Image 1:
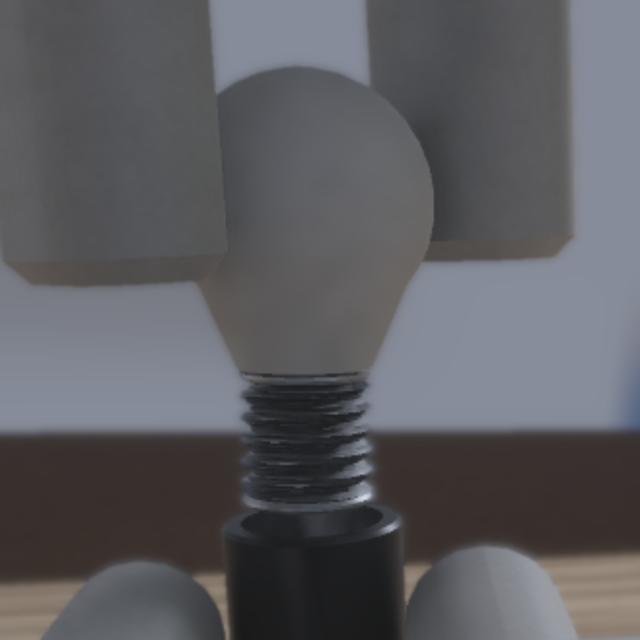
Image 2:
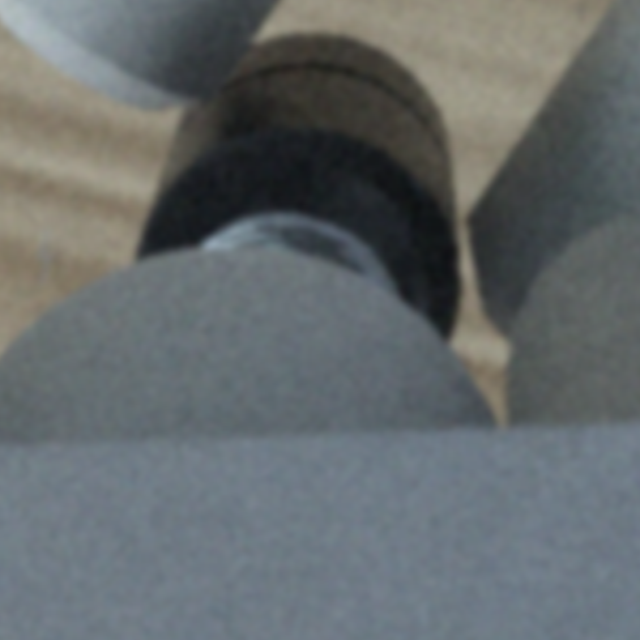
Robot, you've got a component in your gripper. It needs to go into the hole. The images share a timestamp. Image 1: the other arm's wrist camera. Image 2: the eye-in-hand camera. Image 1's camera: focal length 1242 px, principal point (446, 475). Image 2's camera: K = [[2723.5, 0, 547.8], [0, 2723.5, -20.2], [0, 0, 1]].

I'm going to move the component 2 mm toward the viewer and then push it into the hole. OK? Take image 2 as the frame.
No. Swing the component's rear end 3° to the right, pivoting on its leading end. Then make that move, and push it straight in.
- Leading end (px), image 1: (307, 501)
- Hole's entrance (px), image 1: (312, 519)
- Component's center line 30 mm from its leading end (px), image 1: (301, 155)
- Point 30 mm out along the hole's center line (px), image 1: (292, 169)
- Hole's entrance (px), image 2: (297, 289)
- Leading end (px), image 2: (285, 329)
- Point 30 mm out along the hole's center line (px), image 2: (268, 529)
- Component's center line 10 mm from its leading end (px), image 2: (265, 401)
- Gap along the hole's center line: 1 mm
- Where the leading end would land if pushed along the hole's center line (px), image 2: (286, 321)
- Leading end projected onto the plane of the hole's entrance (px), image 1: (308, 515)
